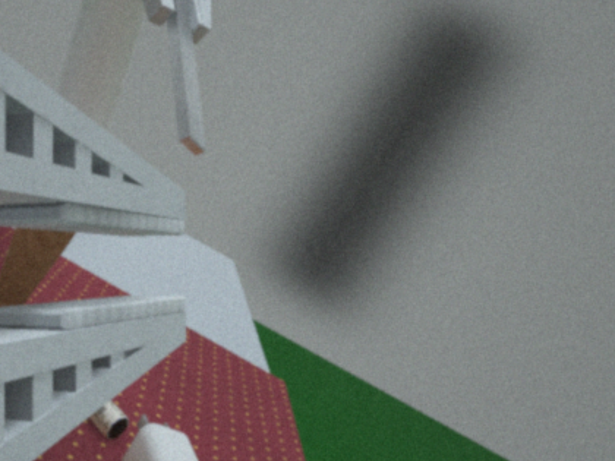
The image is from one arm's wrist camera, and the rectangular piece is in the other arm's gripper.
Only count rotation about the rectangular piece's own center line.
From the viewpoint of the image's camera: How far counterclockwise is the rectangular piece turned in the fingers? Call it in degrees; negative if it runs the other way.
-20

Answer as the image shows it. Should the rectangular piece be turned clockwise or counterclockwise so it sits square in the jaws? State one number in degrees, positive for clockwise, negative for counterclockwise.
-20
